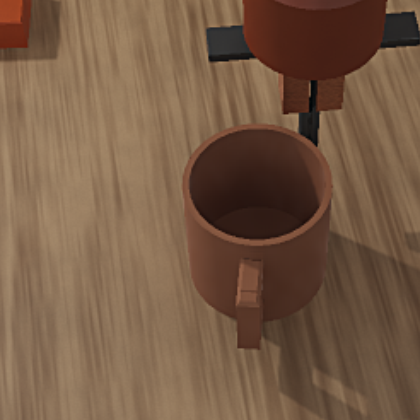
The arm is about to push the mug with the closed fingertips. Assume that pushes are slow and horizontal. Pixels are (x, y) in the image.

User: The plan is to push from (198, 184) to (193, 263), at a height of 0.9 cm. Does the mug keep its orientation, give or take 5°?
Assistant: No.

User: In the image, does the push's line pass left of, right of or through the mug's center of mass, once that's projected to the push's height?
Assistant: Left of it

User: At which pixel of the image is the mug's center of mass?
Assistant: (256, 239)
